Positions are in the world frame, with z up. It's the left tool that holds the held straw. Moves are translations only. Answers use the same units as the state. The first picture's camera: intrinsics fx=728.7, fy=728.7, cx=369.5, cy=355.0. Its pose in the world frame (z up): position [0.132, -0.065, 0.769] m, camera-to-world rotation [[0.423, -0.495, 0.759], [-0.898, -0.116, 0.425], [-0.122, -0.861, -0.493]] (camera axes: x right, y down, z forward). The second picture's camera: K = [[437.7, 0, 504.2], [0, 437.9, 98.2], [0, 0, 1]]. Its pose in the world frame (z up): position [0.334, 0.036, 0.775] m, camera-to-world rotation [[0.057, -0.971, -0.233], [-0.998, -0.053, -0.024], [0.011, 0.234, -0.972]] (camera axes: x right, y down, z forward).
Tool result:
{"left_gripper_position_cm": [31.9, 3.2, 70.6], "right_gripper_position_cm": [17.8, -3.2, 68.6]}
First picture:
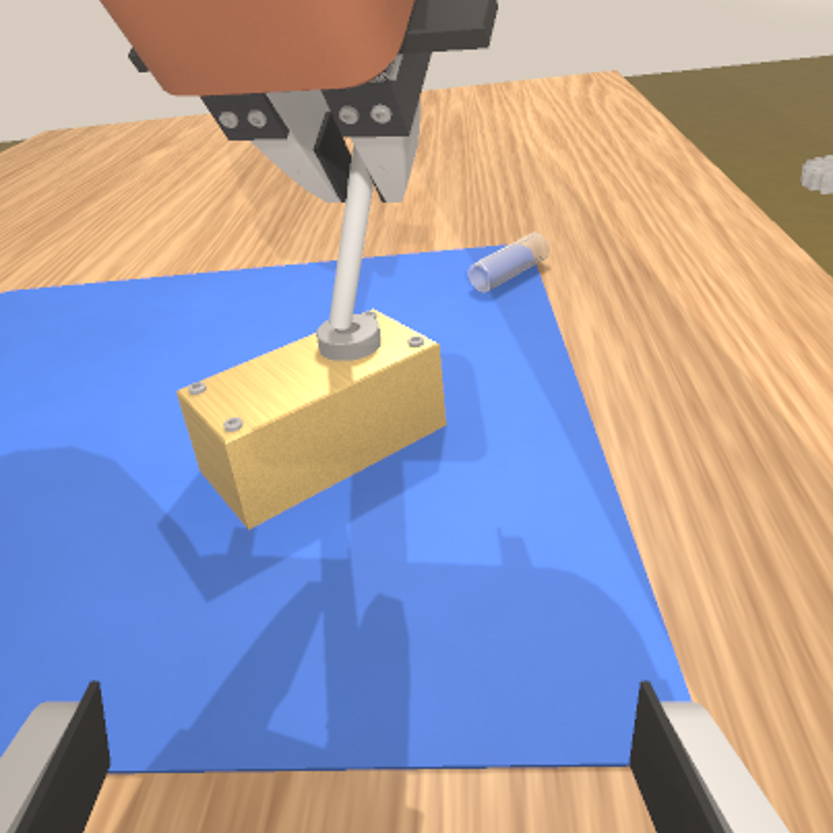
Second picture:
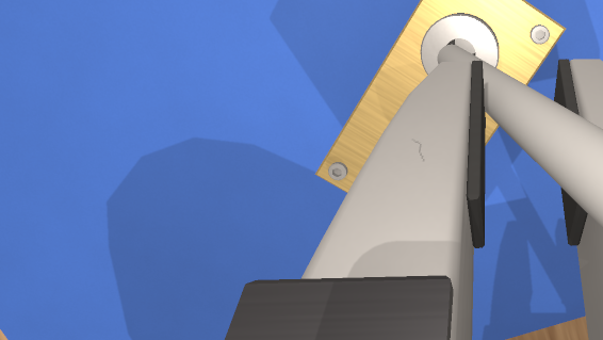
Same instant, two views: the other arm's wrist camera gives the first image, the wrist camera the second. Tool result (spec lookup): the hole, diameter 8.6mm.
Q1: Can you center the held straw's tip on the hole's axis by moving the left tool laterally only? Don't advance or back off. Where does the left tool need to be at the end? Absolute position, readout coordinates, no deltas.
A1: [32.0, 3.0, 70.6]
